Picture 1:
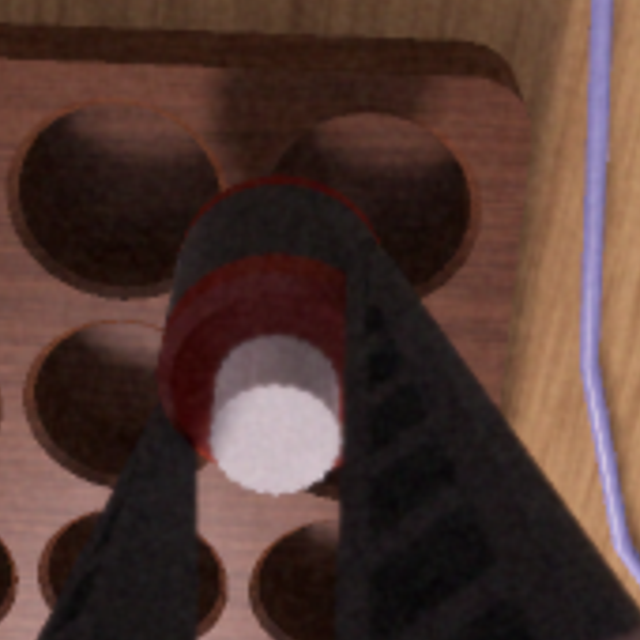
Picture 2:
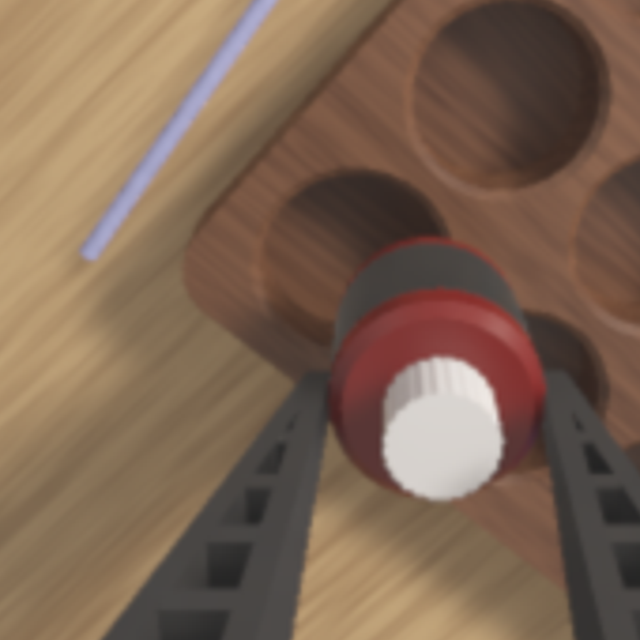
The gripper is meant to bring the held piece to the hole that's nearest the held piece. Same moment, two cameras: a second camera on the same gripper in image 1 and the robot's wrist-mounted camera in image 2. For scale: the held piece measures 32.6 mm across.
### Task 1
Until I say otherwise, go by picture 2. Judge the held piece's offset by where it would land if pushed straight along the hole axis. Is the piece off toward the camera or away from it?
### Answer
away
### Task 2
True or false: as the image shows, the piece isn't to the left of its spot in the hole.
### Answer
True
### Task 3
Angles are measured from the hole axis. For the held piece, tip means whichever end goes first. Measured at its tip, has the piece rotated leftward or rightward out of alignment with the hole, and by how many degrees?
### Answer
Rightward, 3°
